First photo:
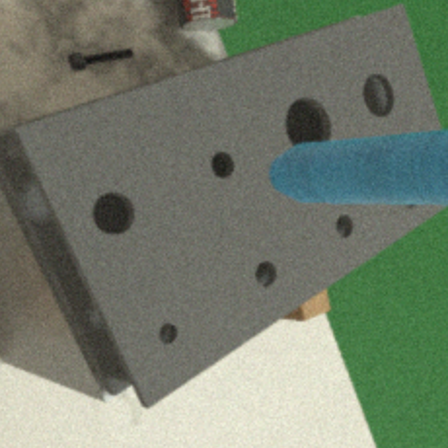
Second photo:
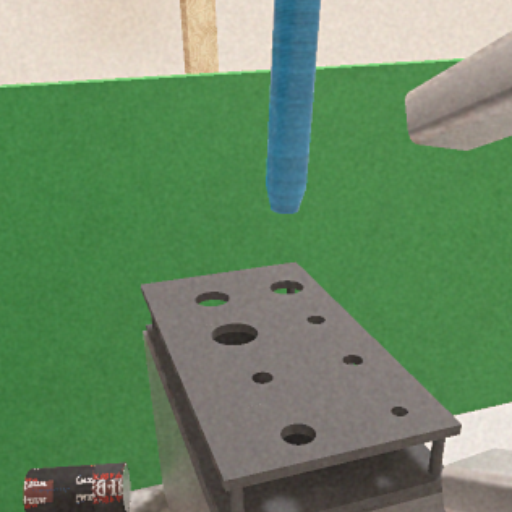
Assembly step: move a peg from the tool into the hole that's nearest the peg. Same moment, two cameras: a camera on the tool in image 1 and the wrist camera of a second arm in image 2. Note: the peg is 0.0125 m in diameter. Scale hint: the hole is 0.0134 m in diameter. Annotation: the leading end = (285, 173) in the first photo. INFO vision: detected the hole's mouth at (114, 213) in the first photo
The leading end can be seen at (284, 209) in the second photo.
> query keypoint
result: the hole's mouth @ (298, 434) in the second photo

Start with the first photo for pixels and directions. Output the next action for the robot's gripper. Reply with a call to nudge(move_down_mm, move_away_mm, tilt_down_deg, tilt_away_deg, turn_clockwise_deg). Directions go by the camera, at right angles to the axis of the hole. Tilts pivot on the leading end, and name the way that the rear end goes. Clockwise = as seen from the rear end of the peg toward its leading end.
nudge(4.5, -2.9, -3, 3, 0)
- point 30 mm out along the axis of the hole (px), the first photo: (158, 208)
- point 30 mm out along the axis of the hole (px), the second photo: (298, 366)
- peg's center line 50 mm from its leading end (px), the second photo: (295, 32)
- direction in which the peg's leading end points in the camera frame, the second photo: [-0.05, 0.83, 0.55]
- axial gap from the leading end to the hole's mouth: 86.0 mm
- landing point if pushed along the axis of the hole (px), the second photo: (285, 430)
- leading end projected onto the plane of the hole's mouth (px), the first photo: (120, 198)
